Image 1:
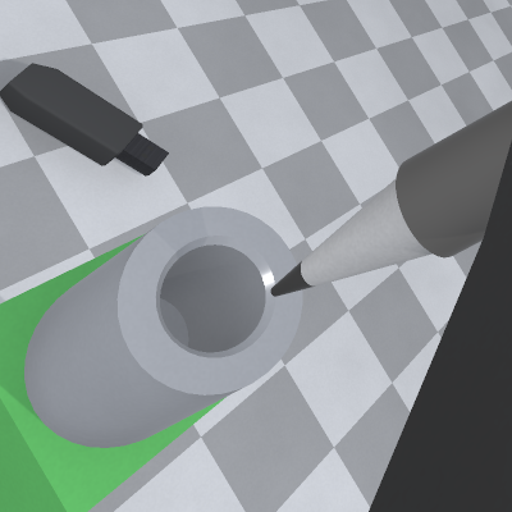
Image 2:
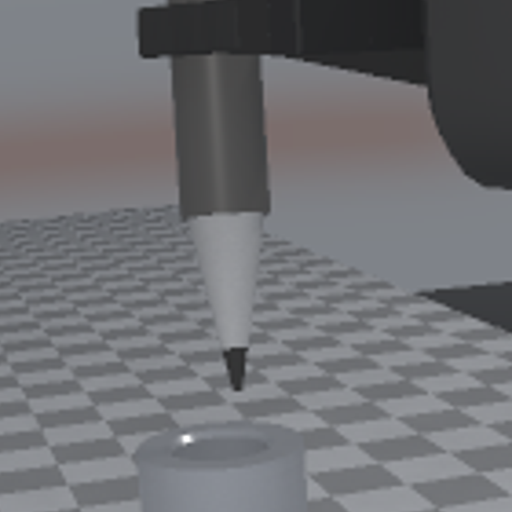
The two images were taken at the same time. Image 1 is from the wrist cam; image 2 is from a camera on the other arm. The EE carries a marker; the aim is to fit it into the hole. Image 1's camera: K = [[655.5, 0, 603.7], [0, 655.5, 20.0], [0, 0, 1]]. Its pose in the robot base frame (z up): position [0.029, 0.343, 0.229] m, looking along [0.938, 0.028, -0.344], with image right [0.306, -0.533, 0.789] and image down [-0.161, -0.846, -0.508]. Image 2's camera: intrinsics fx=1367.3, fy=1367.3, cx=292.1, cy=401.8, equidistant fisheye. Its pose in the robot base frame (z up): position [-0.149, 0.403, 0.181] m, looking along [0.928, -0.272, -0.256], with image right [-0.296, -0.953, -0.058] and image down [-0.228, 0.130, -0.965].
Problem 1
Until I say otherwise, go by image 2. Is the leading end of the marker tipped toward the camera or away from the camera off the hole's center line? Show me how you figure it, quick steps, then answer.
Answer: If it were straight, the marker would be seen about 76° from end-on
It's seen about 87° from end-on
Its tail end leans 87 - 76 = 11° away from the camera, so its leading end points toward the camera
=> Toward

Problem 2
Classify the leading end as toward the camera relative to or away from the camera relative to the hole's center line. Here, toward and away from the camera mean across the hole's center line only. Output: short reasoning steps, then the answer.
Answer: Image 2: leading end at (237, 391), hole at (219, 444)
Image 1: leading end at (274, 291), hole at (220, 293)
Let g be the gap along the axis, d the offset away from image 2's camera, and s the offset to the right in image 2
s ≈ 4.5 mm
In image 2 it looks 10.6 mm out along the axis: 0.96 g + 0.28 d = 10.6
In image 1 it looks 7.4 mm out along the axis: 0.56 g + 0.81 d - 0.18 s = 7.4
Solving: g = 10.1 mm, d = 3.1 mm
=> Away
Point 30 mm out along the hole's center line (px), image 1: (321, 231)
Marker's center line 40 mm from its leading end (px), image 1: (448, 196)
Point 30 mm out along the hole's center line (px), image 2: (209, 301)
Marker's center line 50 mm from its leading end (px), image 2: (221, 150)
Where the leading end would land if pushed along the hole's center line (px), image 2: (241, 438)
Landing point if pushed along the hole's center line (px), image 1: (242, 311)
